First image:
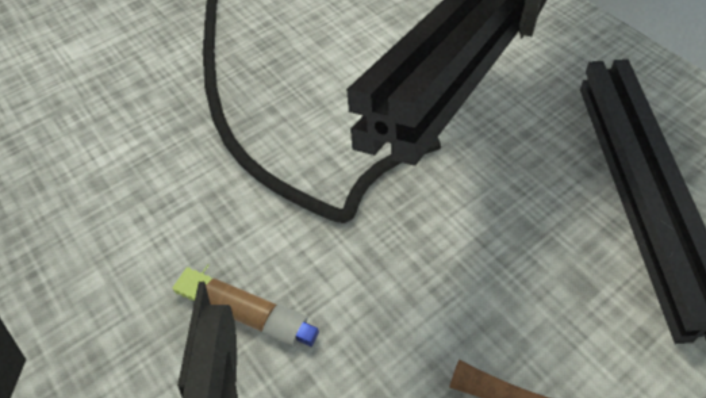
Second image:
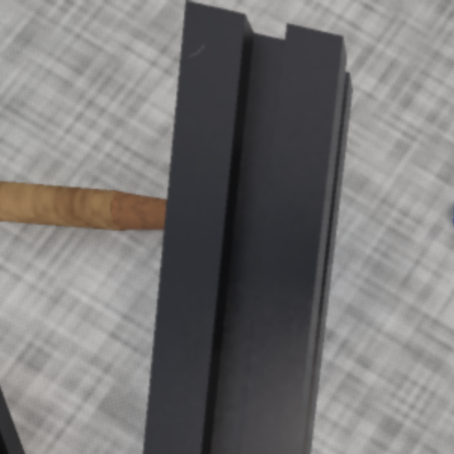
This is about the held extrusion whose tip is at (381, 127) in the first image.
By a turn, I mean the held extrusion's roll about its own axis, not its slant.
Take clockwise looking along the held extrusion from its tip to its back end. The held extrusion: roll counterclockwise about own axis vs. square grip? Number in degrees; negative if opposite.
7.2
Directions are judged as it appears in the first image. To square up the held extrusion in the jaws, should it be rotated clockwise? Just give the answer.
Yes
